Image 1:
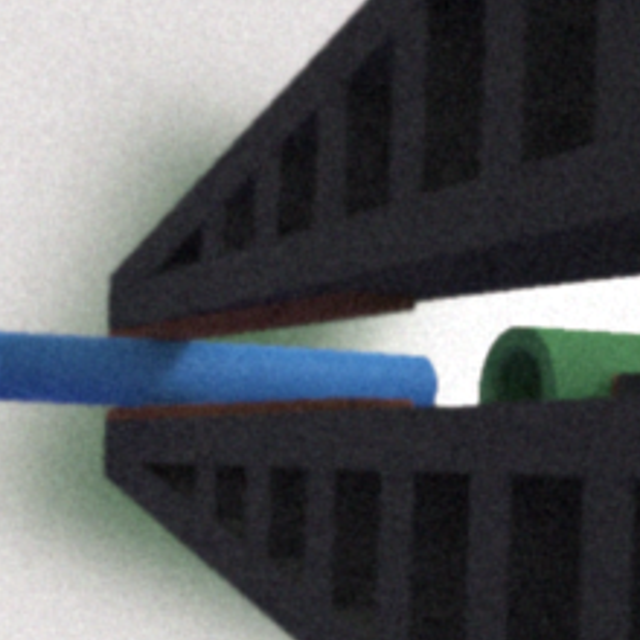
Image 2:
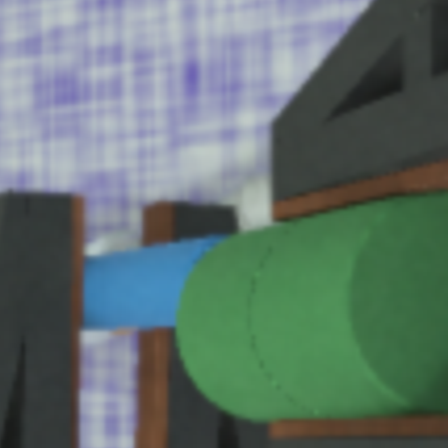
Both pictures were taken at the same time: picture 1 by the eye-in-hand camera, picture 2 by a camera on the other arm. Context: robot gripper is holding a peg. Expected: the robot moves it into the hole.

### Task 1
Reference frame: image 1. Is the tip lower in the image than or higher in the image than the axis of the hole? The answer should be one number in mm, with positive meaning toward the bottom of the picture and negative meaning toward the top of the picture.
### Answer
0.0
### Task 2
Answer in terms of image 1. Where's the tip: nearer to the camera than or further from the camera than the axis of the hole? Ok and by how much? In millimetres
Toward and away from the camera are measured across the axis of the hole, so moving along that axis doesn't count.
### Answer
2.9 mm further
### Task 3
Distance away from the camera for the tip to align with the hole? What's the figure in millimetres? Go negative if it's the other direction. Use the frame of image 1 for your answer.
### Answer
-2.9
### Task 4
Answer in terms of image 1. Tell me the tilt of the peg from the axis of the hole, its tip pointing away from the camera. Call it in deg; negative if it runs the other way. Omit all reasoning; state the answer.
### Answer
-1
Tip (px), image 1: (424, 387)
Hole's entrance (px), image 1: (514, 392)
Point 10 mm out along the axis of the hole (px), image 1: (401, 386)
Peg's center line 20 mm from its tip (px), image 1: (186, 375)
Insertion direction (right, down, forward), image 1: [0.94, 0.03, 0.34]
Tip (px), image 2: (227, 279)
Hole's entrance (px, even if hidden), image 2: (266, 324)
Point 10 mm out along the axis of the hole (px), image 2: (206, 332)
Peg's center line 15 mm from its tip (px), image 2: (145, 287)
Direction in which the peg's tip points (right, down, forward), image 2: [0.35, 0.02, -0.94]
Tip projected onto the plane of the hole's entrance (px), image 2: (265, 272)
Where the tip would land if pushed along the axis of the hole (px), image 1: (493, 391)
